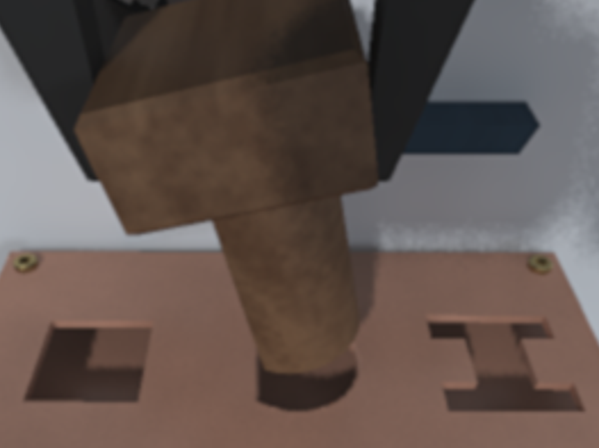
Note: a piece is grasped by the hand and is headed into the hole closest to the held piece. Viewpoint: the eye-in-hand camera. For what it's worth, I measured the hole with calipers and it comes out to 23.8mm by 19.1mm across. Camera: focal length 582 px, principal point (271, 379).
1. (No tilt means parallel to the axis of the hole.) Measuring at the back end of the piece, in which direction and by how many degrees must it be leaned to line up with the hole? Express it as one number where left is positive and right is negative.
-13°
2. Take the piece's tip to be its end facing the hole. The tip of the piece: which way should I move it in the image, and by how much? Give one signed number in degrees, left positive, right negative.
13°
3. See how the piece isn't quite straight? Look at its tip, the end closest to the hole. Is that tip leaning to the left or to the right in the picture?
Right
